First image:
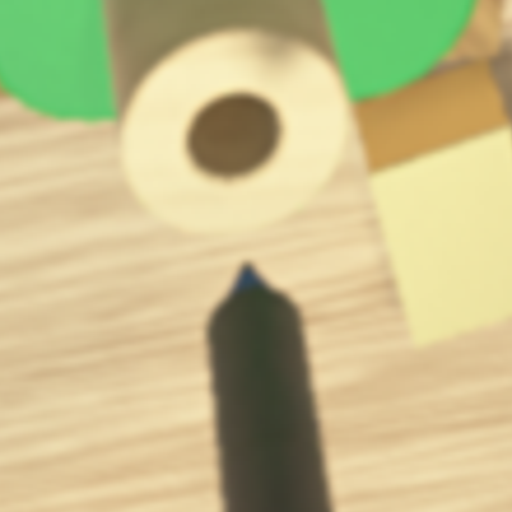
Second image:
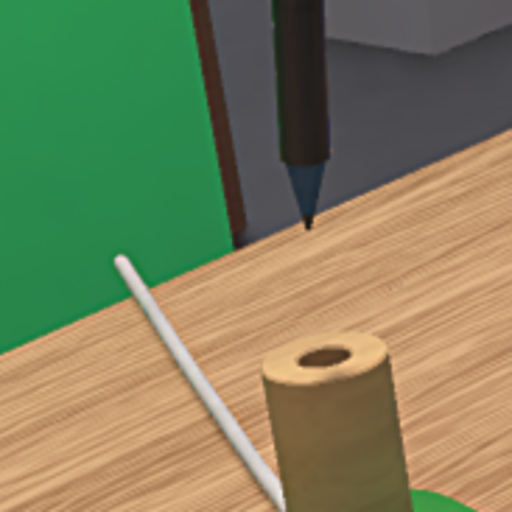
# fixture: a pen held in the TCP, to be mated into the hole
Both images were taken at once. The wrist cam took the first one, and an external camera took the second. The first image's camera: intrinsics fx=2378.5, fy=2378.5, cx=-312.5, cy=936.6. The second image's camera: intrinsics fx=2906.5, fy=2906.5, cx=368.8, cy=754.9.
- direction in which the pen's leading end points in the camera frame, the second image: [0.03, 0.83, 0.56]
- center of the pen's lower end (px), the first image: (246, 264)
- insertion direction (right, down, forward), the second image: [0.15, 0.86, 0.49]
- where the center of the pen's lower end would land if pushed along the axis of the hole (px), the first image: (223, 138)
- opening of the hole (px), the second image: (323, 356)
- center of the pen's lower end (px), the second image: (308, 229)
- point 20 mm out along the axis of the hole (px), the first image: (257, 258)
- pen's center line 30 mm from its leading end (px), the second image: (299, 44)
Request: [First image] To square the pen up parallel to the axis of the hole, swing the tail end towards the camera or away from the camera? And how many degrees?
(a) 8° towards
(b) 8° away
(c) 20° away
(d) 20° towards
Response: b
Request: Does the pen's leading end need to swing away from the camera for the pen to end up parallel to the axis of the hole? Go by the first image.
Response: no
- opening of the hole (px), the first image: (234, 137)
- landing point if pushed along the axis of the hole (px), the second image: (329, 354)
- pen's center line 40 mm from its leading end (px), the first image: (276, 503)
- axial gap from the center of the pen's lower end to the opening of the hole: 21 mm
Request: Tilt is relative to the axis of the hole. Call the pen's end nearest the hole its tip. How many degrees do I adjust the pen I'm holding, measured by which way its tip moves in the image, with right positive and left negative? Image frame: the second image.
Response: 6°
